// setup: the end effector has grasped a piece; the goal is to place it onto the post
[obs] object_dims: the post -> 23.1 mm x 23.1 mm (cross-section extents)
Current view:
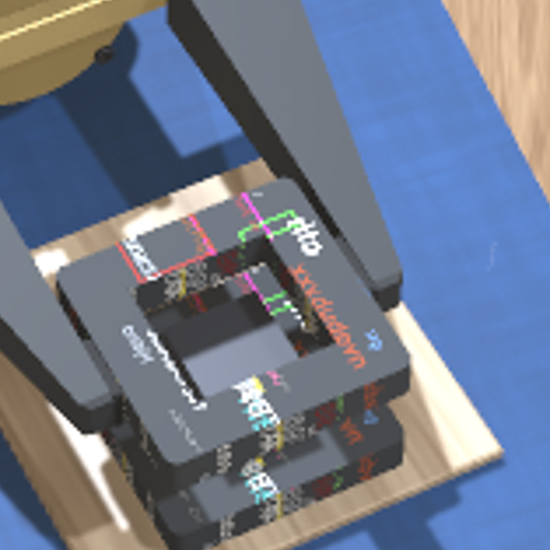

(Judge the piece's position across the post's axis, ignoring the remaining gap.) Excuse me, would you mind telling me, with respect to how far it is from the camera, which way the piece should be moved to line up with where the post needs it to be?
Farther from the camera

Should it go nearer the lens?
No

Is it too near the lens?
Yes
